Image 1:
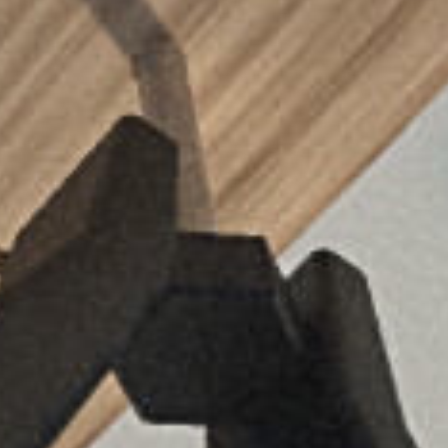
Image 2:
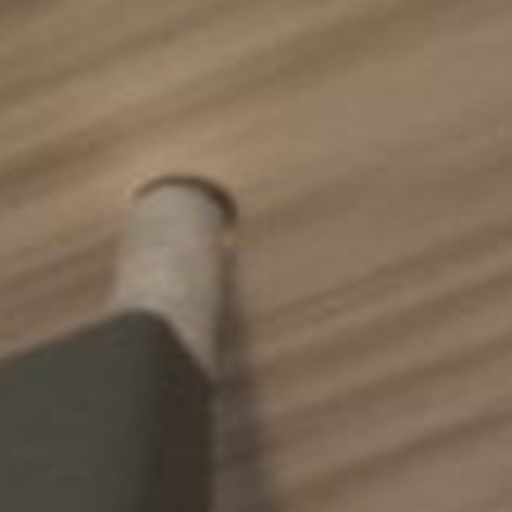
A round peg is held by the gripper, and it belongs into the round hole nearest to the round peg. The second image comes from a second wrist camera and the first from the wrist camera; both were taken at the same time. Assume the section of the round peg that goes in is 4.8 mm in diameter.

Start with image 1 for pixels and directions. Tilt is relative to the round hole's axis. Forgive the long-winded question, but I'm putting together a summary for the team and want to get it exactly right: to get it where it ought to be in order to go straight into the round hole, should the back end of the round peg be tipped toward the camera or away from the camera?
Toward
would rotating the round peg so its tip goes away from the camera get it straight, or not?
yes
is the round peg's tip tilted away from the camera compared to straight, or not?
no
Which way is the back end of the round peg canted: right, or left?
It's canted right.
